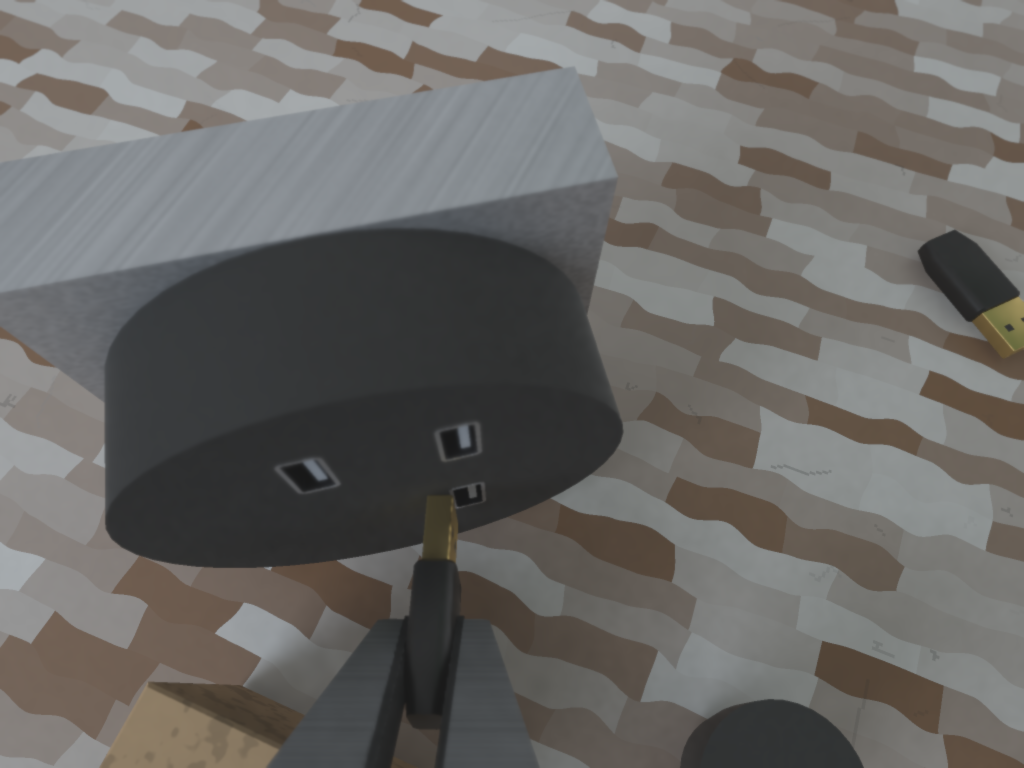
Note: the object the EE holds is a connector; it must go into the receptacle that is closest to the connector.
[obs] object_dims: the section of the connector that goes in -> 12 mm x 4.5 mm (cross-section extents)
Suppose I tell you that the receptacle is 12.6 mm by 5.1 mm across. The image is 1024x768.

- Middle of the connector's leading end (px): (443, 510)
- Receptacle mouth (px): (468, 495)
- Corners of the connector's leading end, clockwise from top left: (427, 494), (453, 494), (458, 524), (434, 524)
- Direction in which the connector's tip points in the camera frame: [0.01, -0.80, 0.61]
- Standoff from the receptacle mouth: 2 mm
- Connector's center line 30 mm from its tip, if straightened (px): (479, 686)
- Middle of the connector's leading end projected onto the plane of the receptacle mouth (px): (441, 500)
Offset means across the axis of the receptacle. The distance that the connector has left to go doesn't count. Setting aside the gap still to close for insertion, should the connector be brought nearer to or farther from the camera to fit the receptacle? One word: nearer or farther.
farther
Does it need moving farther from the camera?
Yes.
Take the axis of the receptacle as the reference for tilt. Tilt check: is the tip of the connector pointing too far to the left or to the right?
right
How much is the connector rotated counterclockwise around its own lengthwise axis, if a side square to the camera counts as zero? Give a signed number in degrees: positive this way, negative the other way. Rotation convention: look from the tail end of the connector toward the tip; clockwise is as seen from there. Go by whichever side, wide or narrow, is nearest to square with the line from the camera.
7
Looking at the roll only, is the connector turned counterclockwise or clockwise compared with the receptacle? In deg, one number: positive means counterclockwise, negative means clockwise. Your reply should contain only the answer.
0
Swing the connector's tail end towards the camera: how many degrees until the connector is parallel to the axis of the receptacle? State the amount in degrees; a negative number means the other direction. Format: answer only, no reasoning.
-13
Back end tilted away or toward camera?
toward
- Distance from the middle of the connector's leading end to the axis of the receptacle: 5 mm
